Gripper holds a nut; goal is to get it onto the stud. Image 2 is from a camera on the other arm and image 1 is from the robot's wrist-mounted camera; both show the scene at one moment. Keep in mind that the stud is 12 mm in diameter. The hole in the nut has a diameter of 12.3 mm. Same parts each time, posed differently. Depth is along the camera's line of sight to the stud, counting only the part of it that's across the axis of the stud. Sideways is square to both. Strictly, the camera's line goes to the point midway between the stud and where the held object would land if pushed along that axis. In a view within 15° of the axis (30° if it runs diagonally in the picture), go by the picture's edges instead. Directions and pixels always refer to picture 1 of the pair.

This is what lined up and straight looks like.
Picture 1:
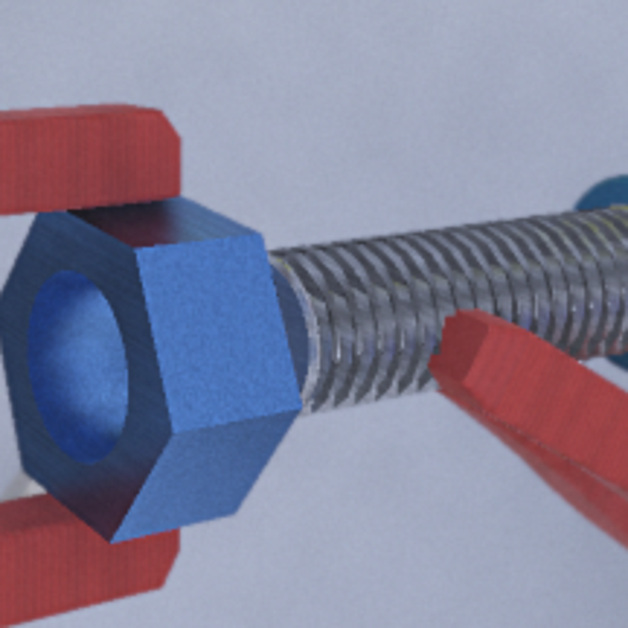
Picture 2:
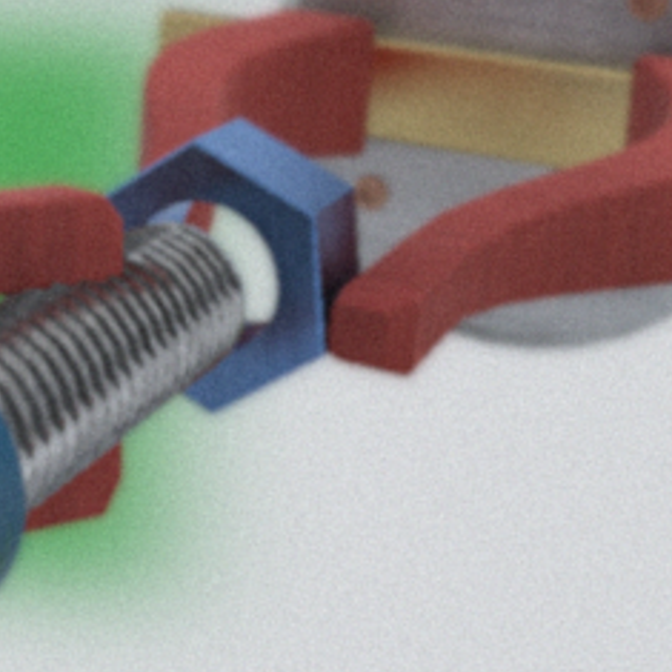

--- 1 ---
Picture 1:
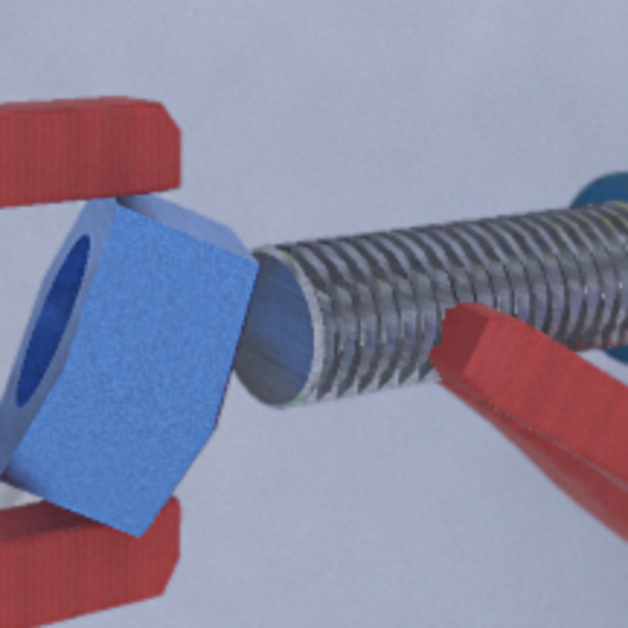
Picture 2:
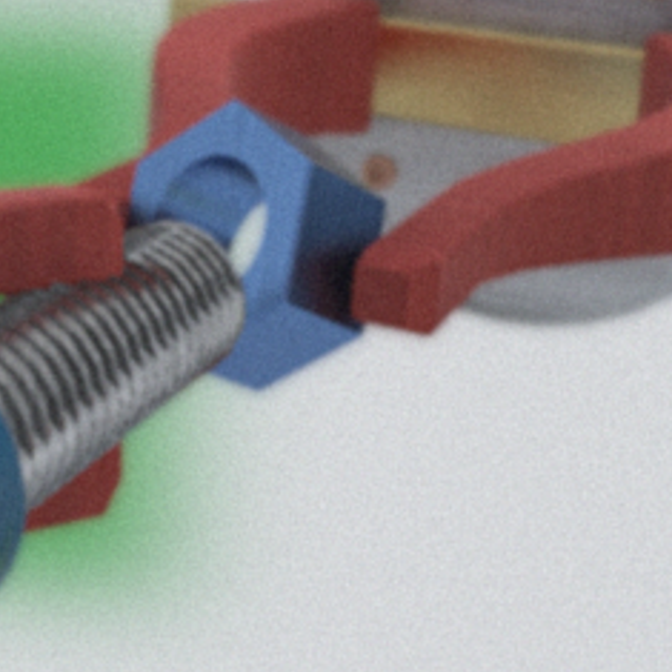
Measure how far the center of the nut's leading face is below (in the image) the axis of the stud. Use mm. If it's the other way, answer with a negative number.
2.4
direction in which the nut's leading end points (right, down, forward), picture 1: [0.91, 0.40, 0.09]
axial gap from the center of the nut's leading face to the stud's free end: 8.8 mm

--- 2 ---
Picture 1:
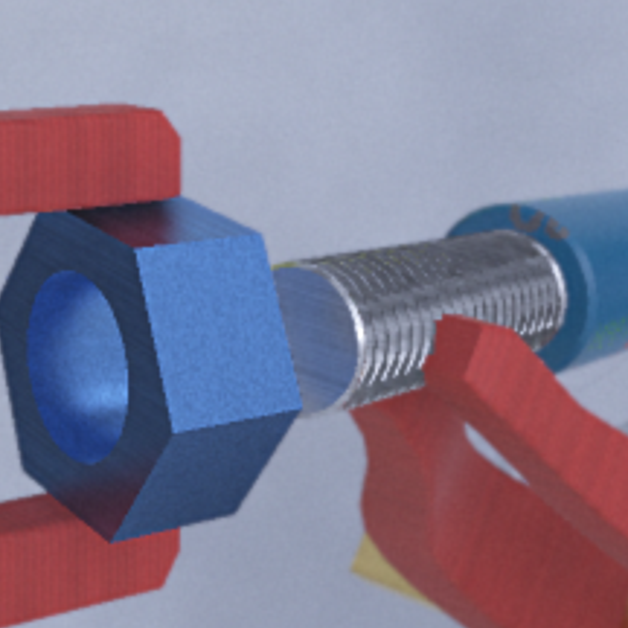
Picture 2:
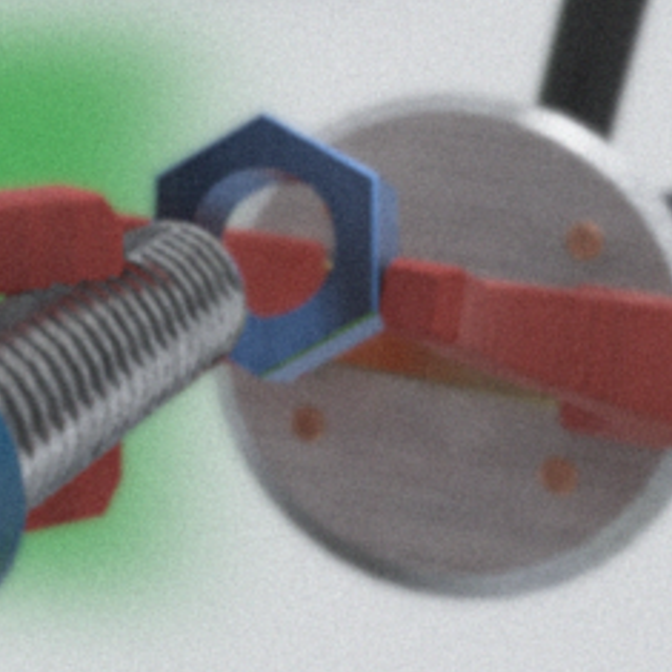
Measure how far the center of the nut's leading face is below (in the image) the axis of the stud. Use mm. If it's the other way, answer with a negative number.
-1.0
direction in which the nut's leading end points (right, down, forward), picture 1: [0.85, 0.00, 0.53]
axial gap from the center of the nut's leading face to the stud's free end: 14.2 mm

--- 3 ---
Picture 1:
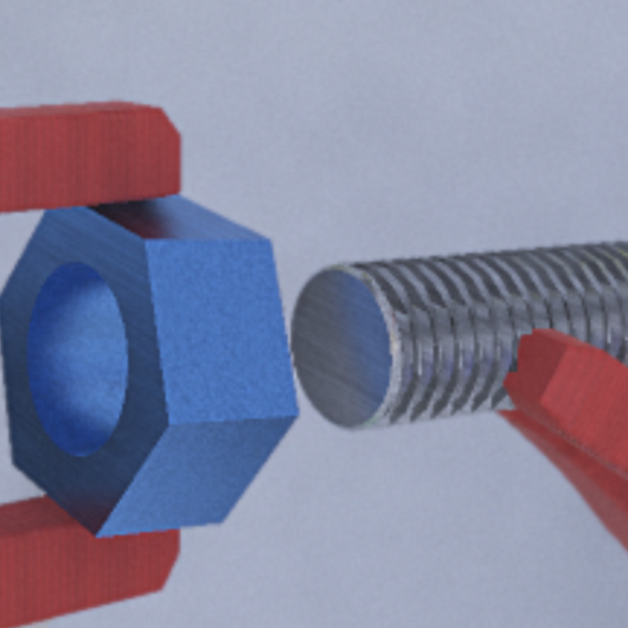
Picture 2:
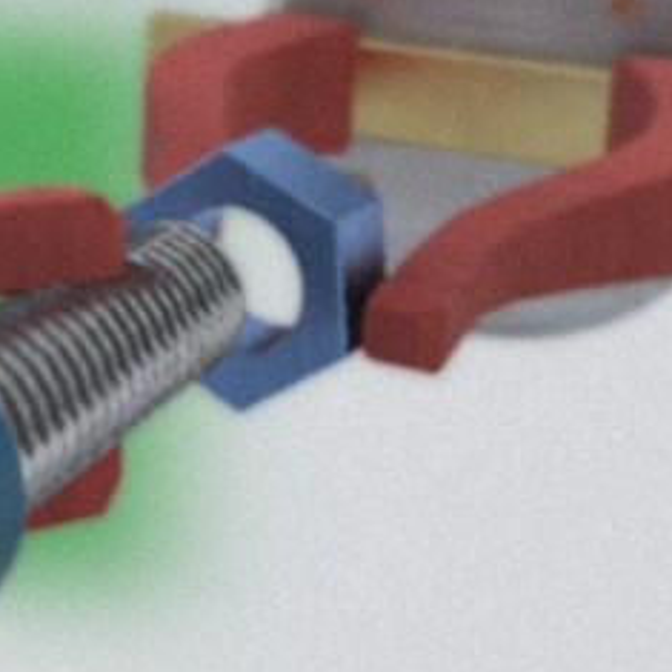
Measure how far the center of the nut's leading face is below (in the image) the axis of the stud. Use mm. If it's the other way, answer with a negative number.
-0.7
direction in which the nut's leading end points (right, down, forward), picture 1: [0.85, 0.09, 0.52]
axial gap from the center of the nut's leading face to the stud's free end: 10.7 mm

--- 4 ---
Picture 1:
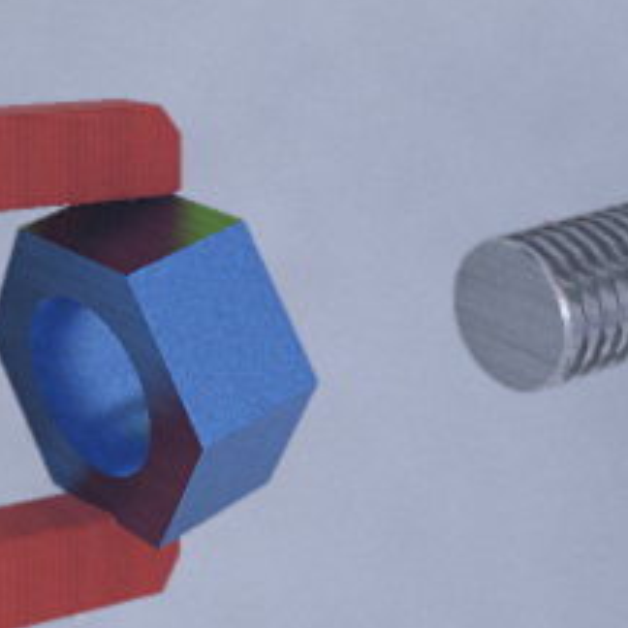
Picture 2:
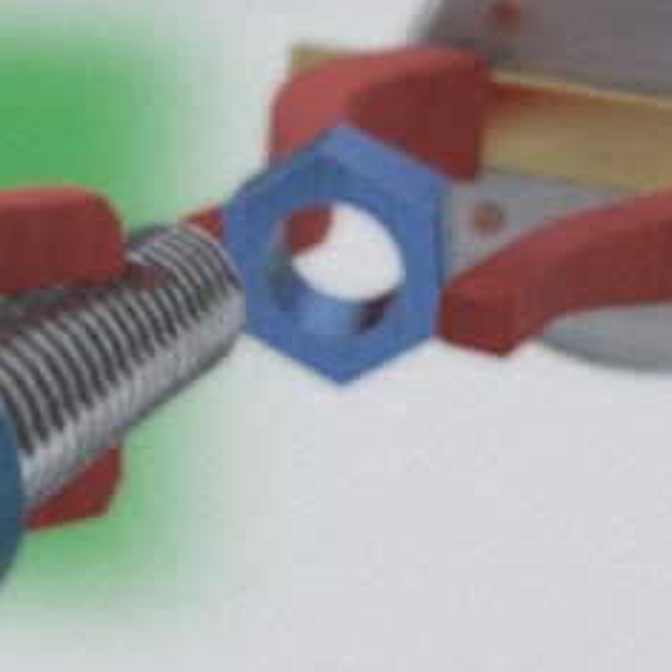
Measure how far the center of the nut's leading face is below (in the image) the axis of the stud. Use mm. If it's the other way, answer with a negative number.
-5.2
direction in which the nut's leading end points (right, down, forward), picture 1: [0.78, -0.25, 0.58]
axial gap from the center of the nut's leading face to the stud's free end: 25.7 mm

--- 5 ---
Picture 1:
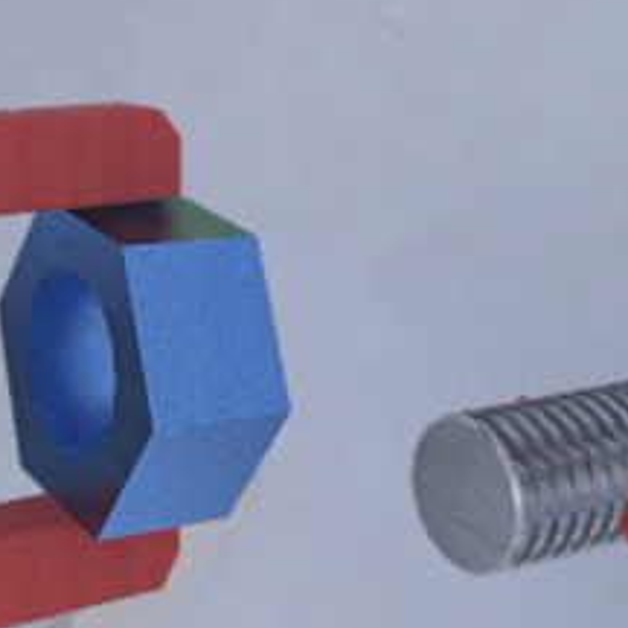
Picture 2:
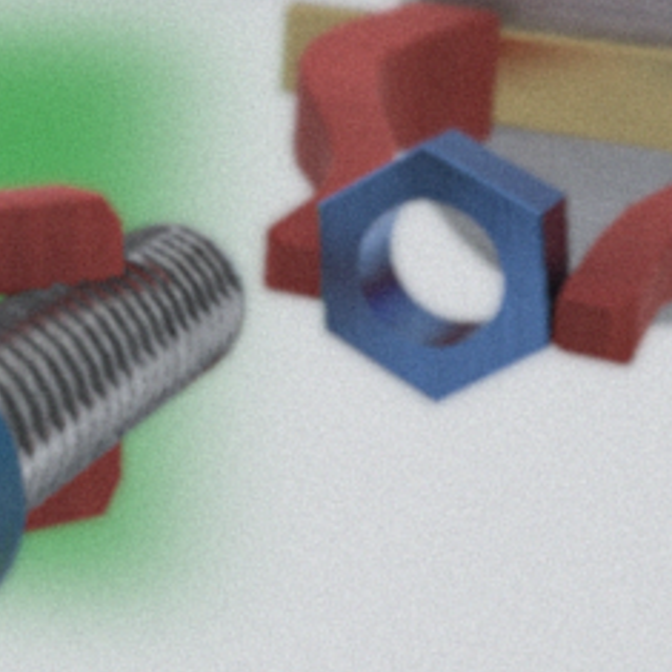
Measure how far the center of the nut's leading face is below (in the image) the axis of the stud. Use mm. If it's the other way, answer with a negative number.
-13.1
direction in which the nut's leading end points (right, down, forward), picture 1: [0.88, 0.01, 0.47]
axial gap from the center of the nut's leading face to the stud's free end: 22.7 mm
